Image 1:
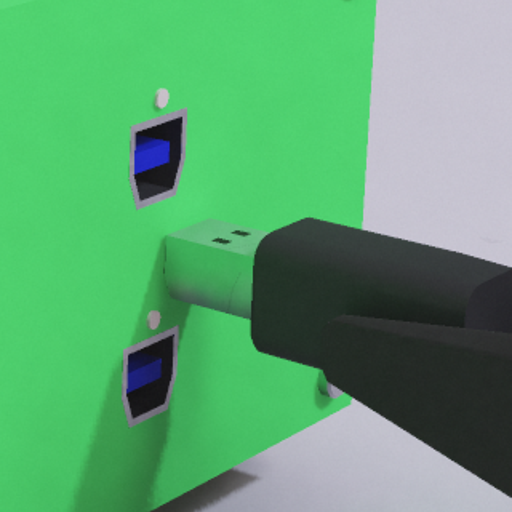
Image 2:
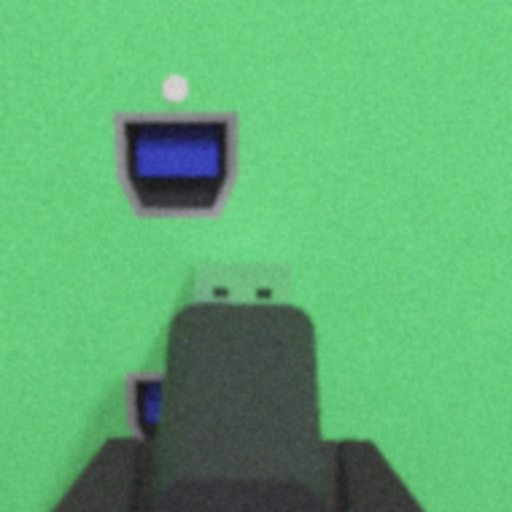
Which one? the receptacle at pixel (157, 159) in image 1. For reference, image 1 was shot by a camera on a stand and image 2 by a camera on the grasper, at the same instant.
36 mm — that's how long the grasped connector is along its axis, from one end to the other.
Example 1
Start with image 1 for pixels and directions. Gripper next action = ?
Shift the grasped connector 9.4 mm up in the image and 9.4 mm towards the camera. Then slide it straight in.
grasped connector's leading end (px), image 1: (185, 258)
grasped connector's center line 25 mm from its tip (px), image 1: (392, 312)
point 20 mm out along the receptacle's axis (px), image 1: (325, 198)
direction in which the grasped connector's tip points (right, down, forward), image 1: [-0.73, -0.19, 0.66]
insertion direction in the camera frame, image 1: [-0.73, -0.19, 0.65]
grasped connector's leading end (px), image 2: (243, 299)
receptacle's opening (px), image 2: (177, 166)
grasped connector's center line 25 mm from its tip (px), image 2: (239, 464)
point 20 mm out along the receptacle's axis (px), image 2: (166, 282)
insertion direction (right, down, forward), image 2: [0.02, -0.58, 0.81]
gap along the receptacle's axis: 0.2 mm
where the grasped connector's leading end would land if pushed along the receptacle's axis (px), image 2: (243, 298)
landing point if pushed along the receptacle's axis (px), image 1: (183, 258)
